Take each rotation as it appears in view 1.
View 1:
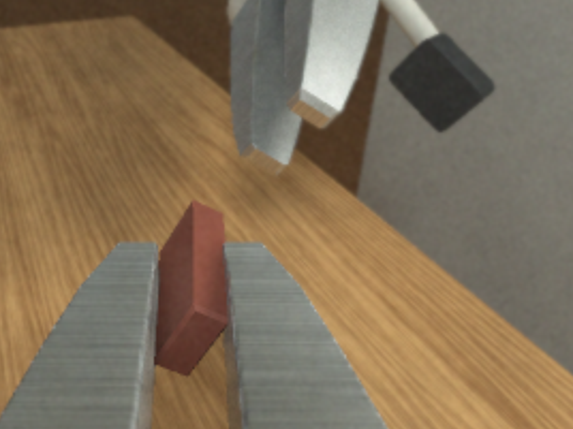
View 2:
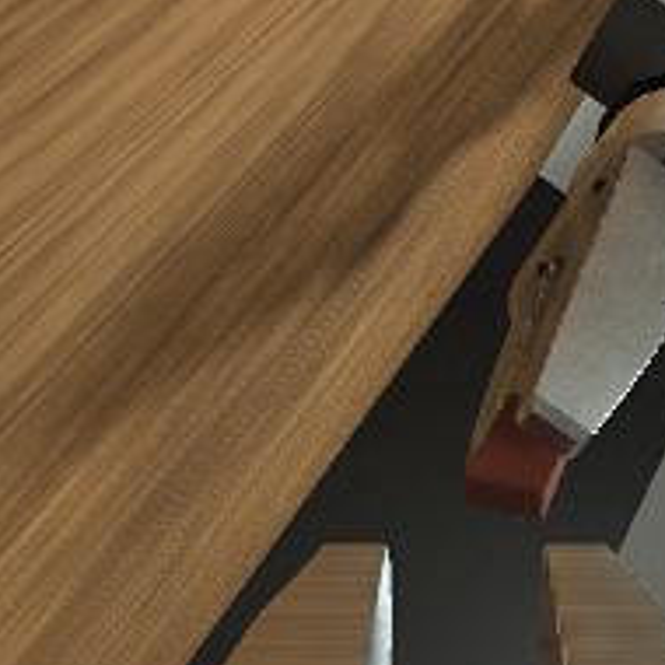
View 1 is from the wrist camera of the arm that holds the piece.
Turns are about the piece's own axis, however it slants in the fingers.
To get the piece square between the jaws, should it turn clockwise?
no
